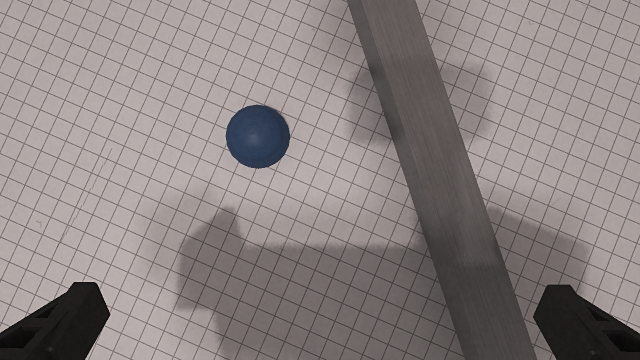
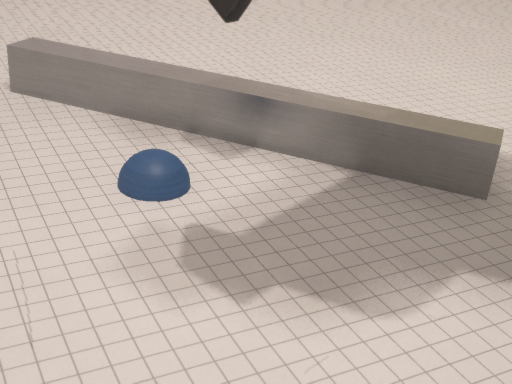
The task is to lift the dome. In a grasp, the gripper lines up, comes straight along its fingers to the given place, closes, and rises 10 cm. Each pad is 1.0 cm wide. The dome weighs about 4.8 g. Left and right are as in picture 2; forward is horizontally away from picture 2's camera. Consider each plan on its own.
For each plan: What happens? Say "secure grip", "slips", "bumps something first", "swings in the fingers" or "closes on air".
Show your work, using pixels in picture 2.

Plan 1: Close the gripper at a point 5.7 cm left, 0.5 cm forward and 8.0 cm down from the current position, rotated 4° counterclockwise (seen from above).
Open fingertips: [63, 219] and [244, 138]
Their height above the table: 0.9 cm
Way in: clear.
The fingers overlap it by 0.3 cm from their tips.
They meet a corner or a slope.
That's too steep for friction to hold.
Answer: slips

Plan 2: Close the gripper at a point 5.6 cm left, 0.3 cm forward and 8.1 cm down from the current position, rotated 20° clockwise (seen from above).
Open fingertips: [35, 200] and [279, 159]
Their height above the table: 0.8 cm
Way in: clear.
The fingers overlap it by 0.3 cm from their tips.
They meet a corner or a slope.
That's too steep for friction to hold.
Answer: slips
